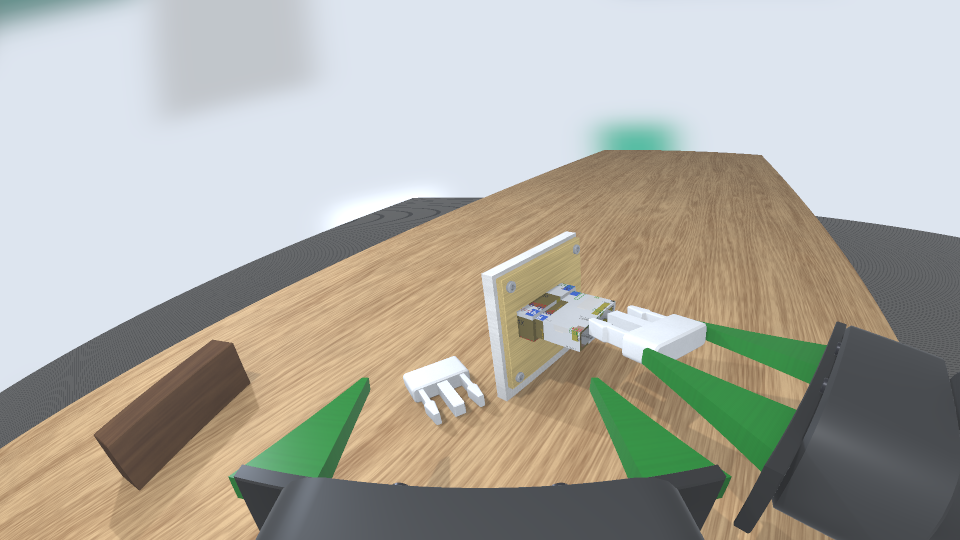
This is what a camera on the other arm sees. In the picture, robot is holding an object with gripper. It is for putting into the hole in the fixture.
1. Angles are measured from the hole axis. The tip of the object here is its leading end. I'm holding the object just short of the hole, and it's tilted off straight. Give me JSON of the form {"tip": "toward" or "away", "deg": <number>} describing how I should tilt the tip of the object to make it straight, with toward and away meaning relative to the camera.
{"tip": "toward", "deg": 19}

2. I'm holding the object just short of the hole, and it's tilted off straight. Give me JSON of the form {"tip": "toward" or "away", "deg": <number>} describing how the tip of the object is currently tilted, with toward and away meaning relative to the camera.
{"tip": "away", "deg": 19}

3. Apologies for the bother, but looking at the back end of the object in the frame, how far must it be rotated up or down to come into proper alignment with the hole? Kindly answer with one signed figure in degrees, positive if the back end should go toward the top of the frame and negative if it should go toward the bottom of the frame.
+4°

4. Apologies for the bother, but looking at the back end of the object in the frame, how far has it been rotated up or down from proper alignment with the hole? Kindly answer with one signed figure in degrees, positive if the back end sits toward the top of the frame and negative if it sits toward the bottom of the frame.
-4°

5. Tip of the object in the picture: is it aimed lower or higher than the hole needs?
higher

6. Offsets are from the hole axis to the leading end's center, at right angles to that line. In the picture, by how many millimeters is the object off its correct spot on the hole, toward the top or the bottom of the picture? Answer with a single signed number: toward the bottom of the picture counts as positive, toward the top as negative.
-4.5 mm

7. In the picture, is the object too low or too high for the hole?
It's too high in the picture.

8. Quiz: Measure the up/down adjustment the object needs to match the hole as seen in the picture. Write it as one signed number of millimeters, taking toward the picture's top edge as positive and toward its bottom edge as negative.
-4.5 mm

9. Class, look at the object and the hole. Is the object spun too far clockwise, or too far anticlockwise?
clockwise

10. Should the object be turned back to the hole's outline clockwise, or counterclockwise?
counterclockwise

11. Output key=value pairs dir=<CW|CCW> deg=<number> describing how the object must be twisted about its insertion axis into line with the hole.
dir=CCW deg=7
